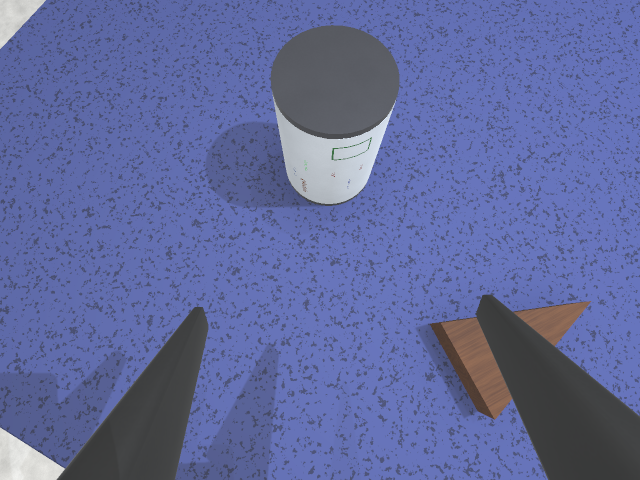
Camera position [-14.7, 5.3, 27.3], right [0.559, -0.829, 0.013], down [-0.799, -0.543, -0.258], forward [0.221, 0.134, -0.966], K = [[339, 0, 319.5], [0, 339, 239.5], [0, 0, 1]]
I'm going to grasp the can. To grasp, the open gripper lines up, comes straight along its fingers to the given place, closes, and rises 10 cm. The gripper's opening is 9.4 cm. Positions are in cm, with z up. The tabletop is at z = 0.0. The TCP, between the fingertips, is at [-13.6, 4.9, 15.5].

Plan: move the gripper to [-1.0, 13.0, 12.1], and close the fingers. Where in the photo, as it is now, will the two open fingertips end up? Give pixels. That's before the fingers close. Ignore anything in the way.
[254, 40] and [423, 36]

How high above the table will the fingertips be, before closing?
12.1 cm

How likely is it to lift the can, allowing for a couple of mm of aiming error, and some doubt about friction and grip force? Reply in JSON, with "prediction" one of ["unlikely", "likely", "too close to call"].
{"prediction": "unlikely"}
